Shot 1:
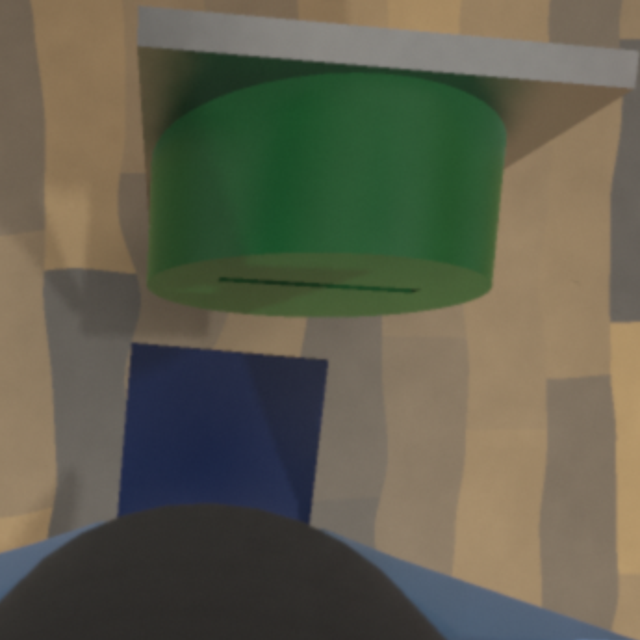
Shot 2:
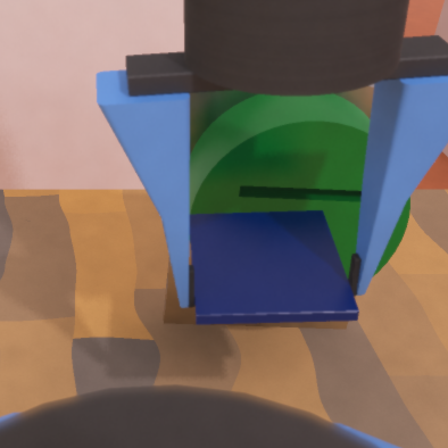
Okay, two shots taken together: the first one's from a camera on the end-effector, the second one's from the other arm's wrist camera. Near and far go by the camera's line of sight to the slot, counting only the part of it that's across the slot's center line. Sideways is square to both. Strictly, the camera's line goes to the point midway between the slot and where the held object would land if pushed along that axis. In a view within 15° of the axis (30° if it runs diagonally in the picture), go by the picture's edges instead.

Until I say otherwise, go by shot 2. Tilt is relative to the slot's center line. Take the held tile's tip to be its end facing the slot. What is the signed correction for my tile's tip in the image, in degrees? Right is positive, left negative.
-2.2°
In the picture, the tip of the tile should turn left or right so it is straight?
left
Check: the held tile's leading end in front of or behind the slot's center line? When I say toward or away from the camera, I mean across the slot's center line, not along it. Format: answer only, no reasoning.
In front
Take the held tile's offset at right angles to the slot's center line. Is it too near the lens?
Yes
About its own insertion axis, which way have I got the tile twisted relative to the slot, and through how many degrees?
Counterclockwise, through 6.3 degrees.
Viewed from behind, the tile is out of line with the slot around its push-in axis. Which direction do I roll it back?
Clockwise
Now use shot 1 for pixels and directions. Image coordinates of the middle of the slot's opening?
(318, 285)
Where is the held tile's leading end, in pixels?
(228, 351)
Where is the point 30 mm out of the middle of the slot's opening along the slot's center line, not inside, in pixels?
(311, 394)
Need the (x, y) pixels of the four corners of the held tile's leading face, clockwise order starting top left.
(131, 342), (328, 359), (325, 360), (133, 343)
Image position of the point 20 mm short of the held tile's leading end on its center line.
(221, 423)
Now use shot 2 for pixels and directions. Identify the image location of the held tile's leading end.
(255, 216)
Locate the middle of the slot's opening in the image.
(303, 193)
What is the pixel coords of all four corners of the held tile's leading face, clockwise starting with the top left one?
(188, 214), (322, 209), (321, 218), (188, 222)
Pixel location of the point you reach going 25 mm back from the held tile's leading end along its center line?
(262, 250)
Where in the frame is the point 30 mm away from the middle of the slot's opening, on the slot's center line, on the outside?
(318, 231)
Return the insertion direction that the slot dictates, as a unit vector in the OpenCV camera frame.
[-0.02, -0.58, 0.81]
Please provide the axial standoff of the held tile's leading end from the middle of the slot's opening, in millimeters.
19
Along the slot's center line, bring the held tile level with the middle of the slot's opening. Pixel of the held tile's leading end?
(248, 193)
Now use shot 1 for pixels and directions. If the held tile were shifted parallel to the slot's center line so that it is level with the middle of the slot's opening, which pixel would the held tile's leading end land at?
(232, 280)
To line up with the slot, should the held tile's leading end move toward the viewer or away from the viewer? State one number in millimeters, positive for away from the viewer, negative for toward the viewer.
4
